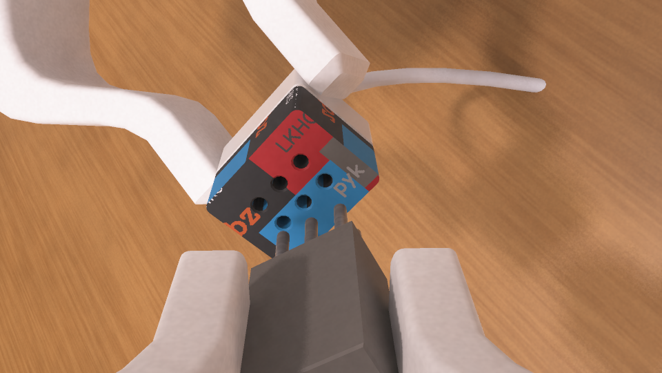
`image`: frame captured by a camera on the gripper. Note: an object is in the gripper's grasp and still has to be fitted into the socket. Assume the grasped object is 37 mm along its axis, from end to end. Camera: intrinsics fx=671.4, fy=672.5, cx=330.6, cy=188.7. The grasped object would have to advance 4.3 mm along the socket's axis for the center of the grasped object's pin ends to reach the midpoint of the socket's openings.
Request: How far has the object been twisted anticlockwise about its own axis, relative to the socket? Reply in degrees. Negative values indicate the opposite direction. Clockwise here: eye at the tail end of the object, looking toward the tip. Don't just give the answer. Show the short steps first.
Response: Across its tip, its midline runs from (287, 250) to (351, 219)
Matched to the socket, that would run from (295, 258) to (343, 211)
So it's rolled about 20° clockwise
Answer: -20
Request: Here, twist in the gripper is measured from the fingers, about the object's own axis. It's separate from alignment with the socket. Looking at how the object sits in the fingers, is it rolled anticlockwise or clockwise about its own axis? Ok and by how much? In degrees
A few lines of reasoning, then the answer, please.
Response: Across its tip, its midline runs from (287, 250) to (351, 219)
Square in the fingers, that would run from (282, 235) to (355, 234)
So it's rolled about 28° anticlockwise
Answer: 28 deg anticlockwise
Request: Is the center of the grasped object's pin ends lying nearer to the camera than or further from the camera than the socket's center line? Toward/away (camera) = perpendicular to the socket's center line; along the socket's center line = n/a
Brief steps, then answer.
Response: Tip at (319, 235), socket at (292, 193)
Gap along the axis ≈ 4.3 mm
Pushed straight in, it lands at (319, 221)
Its miss has a component of 27.6 px further from the camera
Scale that way ≈ 5.42 px/mm
Offset = 27.6 / 5.42 = 5.1 mm
Answer: Further
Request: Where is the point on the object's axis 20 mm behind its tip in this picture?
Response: (320, 313)
